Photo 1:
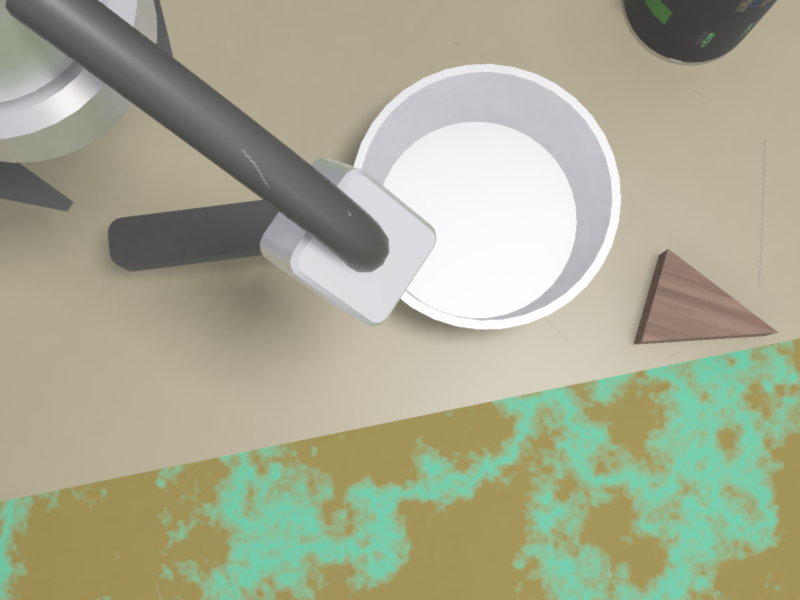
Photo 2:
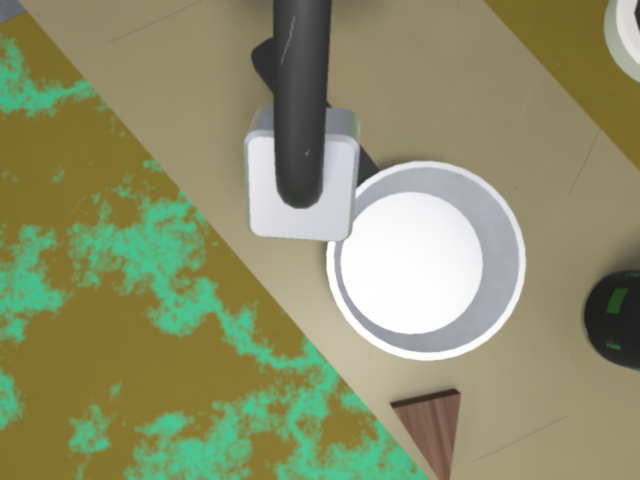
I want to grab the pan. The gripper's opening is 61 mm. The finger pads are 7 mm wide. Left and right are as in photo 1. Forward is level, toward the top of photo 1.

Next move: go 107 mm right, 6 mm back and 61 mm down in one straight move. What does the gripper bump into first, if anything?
Nothing
